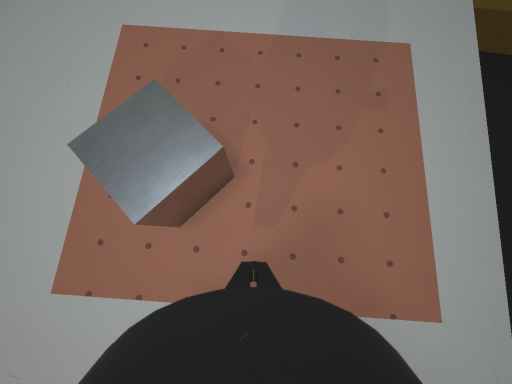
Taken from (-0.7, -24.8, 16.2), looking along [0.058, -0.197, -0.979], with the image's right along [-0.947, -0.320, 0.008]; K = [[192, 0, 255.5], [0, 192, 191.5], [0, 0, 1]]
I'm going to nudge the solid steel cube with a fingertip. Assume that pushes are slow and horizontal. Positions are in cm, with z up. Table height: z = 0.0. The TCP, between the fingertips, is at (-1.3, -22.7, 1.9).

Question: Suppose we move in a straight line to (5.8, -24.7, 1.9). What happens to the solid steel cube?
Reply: It slides, and turns clockwise by about 20° (seen from above).

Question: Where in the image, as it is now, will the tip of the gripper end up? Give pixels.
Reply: (171, 205)

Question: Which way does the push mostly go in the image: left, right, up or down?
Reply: left

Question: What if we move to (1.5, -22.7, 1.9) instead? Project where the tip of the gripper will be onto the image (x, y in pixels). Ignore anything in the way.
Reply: (215, 251)

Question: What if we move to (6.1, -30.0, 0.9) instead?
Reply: (199, 147)

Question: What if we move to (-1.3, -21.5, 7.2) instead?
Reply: (244, 314)

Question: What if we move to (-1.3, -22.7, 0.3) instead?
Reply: (253, 261)
